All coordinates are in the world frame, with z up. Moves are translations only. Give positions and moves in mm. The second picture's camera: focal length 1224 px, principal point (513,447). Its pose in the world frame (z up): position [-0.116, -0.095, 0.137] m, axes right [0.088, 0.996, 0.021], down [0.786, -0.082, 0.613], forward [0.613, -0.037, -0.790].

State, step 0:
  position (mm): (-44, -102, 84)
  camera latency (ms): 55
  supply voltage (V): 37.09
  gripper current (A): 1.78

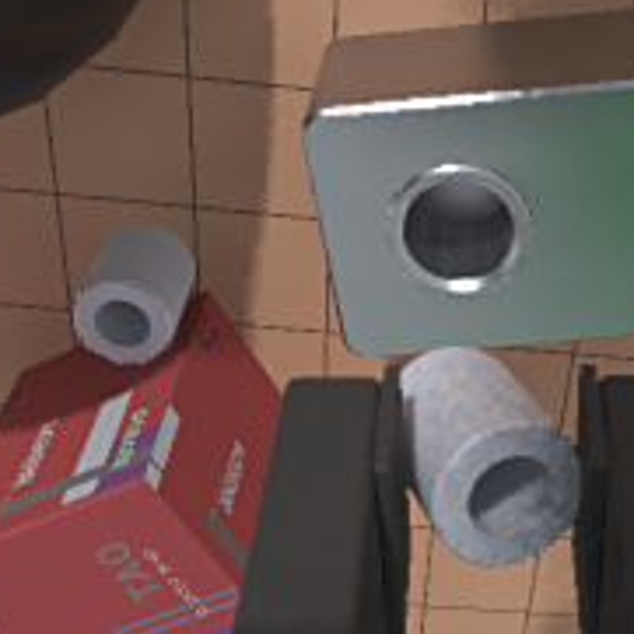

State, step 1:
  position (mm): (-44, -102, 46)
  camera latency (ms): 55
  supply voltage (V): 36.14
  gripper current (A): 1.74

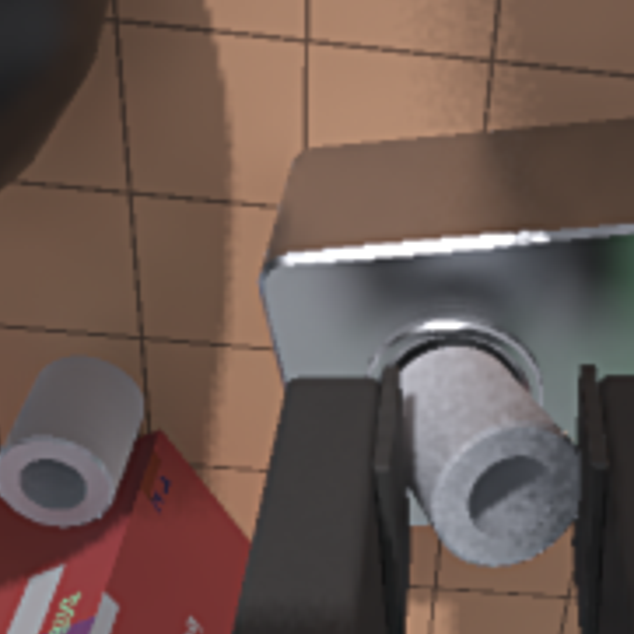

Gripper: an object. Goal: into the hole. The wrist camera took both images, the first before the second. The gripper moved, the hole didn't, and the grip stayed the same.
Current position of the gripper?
(-44, -102, 46)
